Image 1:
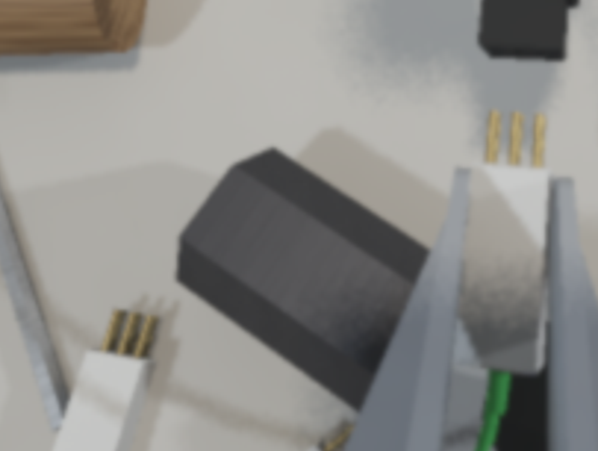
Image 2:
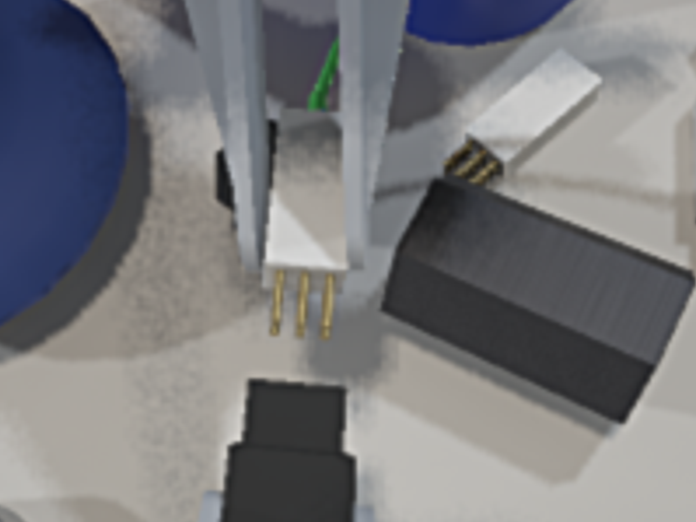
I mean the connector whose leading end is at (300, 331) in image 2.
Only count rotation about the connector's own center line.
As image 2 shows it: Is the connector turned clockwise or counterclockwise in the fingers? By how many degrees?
11 degrees clockwise
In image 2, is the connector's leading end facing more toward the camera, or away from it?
toward
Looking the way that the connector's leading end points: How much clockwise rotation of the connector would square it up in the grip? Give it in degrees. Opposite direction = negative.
11
